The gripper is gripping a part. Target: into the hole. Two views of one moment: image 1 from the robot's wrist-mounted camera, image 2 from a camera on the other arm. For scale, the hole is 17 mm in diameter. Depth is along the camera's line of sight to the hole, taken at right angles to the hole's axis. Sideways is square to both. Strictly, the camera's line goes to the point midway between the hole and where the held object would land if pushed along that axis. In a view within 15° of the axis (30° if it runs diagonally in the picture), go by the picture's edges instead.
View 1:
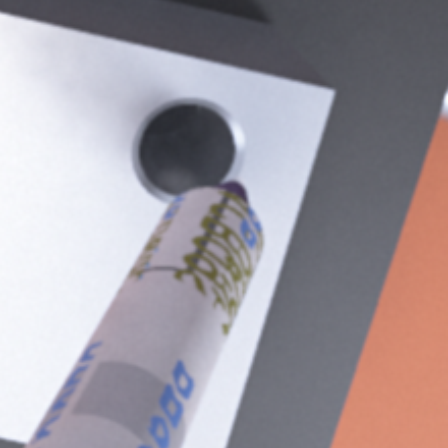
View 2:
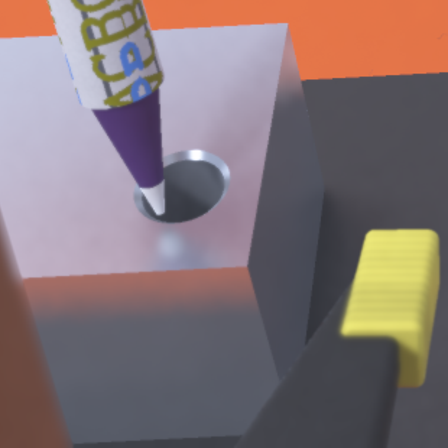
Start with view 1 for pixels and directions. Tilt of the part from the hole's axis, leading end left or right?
right

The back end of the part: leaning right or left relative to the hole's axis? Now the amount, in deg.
left, 17°

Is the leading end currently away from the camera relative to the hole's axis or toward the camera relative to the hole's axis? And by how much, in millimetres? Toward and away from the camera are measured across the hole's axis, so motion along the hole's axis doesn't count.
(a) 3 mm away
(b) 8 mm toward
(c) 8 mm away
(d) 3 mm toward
c

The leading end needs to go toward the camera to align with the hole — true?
yes

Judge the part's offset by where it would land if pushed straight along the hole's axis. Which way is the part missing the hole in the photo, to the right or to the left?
It's missing it to the right.

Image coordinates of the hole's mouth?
[188, 152]

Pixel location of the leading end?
[239, 180]

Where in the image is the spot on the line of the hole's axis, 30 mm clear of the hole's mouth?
[214, 204]

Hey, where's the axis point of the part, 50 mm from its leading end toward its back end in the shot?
[185, 287]

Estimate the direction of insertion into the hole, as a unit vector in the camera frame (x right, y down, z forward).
[0.00, -0.29, 0.96]

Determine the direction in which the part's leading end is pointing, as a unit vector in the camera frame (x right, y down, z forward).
[0.31, -0.32, 0.90]

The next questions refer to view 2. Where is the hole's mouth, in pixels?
[182, 186]

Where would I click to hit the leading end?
[160, 212]

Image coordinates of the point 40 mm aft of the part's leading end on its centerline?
[105, 35]

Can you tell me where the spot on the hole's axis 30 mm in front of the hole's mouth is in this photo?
[150, 82]

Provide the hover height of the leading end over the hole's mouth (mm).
3 mm

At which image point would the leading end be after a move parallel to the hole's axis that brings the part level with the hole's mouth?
[163, 221]

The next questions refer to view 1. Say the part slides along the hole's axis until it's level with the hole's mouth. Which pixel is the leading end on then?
[236, 176]
